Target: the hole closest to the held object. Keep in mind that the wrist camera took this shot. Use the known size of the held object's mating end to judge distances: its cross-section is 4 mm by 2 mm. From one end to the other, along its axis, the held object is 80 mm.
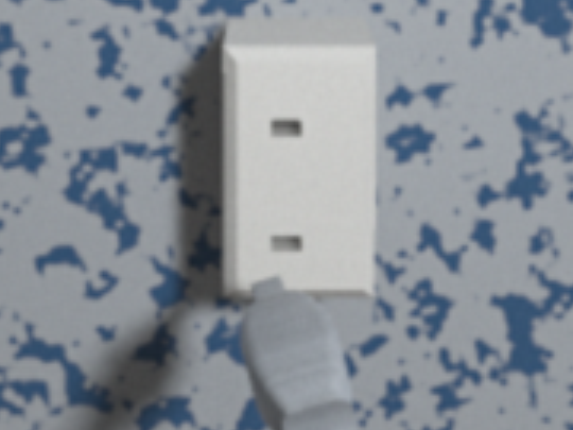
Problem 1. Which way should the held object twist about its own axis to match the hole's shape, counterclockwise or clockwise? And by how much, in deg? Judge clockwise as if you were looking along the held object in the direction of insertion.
clockwise, 13.7°
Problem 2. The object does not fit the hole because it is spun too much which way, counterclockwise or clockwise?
counterclockwise
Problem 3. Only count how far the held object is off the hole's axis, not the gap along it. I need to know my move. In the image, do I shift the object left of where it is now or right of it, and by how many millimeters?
Right of it, 3 mm
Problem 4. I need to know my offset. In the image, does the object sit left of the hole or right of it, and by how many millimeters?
Left of it, 3 mm
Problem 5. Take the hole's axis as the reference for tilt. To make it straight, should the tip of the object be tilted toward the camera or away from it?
The tip should be tilted 3.6° toward the camera.
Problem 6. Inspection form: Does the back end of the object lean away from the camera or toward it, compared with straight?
The back end leans 3.6° toward the camera.
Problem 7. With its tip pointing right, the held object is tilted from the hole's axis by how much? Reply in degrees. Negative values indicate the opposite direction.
-7.5
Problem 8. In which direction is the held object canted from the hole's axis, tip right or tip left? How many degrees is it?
left, 7.5°
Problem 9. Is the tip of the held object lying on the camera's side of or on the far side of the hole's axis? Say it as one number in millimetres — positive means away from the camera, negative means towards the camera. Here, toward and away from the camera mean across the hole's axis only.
0
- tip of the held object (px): (266,286)
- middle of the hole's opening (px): (286,243)
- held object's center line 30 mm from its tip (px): (305,392)
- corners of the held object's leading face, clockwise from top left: (249,283), (279,274), (283,288), (253,297)
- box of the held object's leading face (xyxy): [249, 274, 283, 297]
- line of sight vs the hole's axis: 21.7°
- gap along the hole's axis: 13 mm
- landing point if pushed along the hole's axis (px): (266,247)
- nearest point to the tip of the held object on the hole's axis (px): (288,282)
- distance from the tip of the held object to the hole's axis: 3 mm
